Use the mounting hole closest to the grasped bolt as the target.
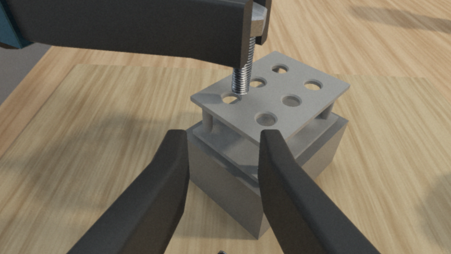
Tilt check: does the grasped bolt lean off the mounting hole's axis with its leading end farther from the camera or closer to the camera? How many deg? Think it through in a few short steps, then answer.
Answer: Leading end at (240, 89)
10 mm back along its center line: (241, 72)
If it were straight, that would be at (241, 70)
The difference has a component of 1.5 px closer to the camera
At about 1.27 px/mm, that's 1.5 / 1.27 = 1.2 mm
Its upper end leans asin(1.2 / 10) = 7° that way, so its leading end points farther from the camera
So: 7° farther

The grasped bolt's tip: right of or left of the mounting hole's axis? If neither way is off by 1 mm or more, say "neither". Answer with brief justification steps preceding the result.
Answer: Leading end at (240, 89), mounting hole at (231, 97)
Gap along the axis ≈ 5.8 mm
Pushed straight in, it lands at (239, 100)
Its miss has a component of 8.3 px right
Scale that way ≈ 2.17 px/mm
Offset = 8.3 / 2.17 = 3.8 mm
So: right

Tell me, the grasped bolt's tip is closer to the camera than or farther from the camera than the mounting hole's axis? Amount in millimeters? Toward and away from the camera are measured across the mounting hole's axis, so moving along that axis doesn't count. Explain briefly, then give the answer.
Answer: Leading end at (240, 89), mounting hole at (231, 97)
Gap along the axis ≈ 5.8 mm
Pushed straight in, it lands at (239, 100)
Its miss has a component of 2.4 px closer to the camera
Scale that way ≈ 1.31 px/mm
Offset = 2.4 / 1.31 = 1.8 mm
So: 1.8 mm closer

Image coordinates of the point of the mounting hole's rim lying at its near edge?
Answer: (230, 102)

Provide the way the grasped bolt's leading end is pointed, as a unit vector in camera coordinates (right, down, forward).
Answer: [-0.05, 0.65, 0.76]

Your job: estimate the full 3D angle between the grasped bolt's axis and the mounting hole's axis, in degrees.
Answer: 7
